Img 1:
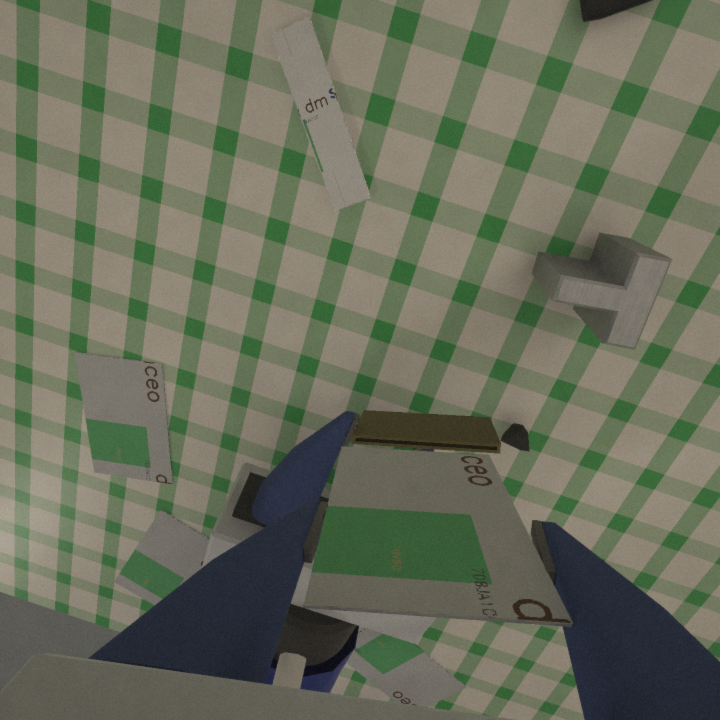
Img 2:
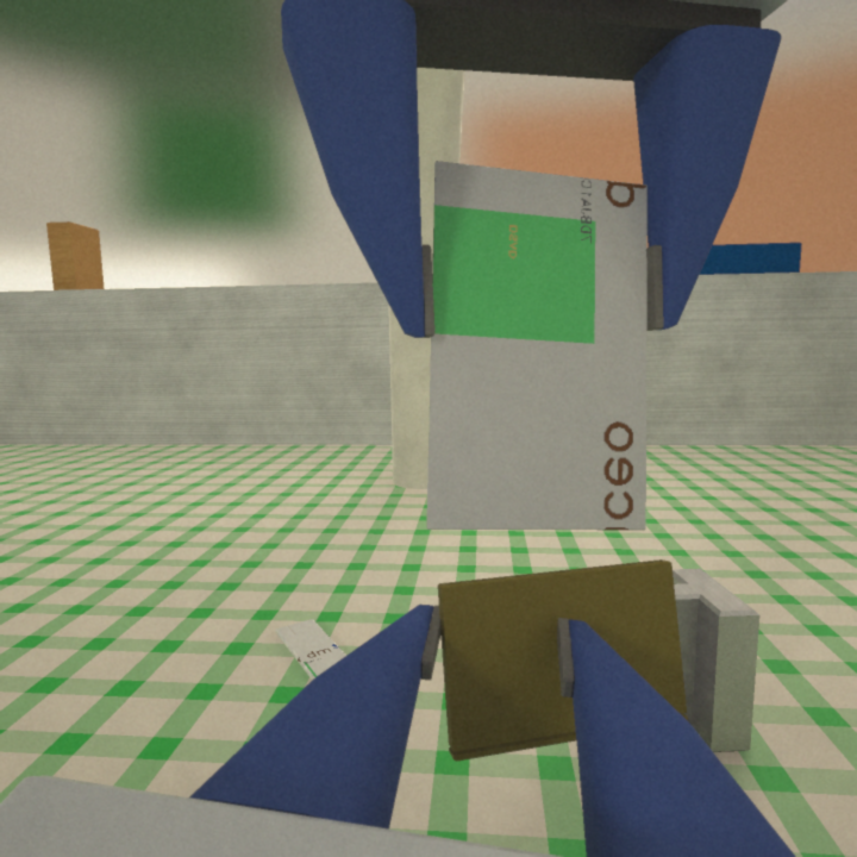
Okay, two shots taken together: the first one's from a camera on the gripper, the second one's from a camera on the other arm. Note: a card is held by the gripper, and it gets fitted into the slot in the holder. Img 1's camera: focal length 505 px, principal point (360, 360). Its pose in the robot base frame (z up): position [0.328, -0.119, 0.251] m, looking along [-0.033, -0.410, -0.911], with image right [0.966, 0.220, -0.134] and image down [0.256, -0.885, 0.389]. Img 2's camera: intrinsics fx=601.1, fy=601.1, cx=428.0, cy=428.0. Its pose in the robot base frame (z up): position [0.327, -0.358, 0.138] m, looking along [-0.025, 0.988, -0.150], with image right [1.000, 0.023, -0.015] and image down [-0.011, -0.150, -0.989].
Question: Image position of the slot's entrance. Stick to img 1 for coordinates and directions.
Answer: (424, 443)

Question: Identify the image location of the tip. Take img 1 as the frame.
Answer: (414, 451)

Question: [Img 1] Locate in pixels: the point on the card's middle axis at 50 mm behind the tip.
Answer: (424, 522)

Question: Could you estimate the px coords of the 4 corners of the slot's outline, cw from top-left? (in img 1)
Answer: (357, 437), (494, 446), (494, 450), (357, 441)

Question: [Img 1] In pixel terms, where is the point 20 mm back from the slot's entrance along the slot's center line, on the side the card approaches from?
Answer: (423, 462)

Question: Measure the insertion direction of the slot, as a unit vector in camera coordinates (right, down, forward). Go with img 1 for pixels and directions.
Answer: [0.14, -0.16, 0.98]

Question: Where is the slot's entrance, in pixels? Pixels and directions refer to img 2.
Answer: (557, 571)

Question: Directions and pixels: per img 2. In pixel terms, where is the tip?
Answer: (539, 529)

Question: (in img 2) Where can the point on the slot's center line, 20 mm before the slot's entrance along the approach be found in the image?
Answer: (550, 486)

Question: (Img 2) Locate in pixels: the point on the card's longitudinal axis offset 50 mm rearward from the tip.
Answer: (542, 319)

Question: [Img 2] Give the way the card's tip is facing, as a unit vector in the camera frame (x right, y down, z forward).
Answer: [-0.02, 1.00, -0.05]

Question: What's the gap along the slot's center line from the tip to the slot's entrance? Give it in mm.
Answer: 10 mm

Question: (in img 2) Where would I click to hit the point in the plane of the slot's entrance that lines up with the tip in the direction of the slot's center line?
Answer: (543, 573)

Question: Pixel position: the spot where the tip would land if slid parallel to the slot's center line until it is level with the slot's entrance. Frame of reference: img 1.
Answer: (415, 442)

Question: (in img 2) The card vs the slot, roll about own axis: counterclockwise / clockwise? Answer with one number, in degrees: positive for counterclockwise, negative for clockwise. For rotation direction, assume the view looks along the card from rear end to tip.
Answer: -1

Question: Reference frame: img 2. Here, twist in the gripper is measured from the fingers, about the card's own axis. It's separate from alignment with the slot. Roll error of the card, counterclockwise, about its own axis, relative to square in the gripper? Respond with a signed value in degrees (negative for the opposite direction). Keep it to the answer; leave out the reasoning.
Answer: -1

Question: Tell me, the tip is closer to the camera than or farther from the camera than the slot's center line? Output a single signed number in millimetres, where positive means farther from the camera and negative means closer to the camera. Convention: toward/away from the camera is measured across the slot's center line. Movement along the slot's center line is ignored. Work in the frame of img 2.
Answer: -1

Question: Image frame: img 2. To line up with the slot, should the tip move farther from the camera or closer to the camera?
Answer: farther

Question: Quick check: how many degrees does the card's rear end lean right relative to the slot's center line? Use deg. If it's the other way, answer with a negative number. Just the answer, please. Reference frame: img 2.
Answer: 6

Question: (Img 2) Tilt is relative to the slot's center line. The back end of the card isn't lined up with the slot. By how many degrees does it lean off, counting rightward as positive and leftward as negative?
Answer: +6°

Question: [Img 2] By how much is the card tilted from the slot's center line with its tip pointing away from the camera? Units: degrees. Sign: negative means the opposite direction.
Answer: 1

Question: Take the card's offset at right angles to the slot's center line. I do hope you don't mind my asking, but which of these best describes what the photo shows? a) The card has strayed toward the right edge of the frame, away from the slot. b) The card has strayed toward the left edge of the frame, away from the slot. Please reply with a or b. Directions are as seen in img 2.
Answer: b

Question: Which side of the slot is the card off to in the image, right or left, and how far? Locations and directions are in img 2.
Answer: Left, 3 mm

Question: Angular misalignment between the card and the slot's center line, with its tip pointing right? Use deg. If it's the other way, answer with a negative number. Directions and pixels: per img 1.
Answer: -5

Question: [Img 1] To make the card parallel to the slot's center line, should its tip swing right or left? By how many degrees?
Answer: right, 5°
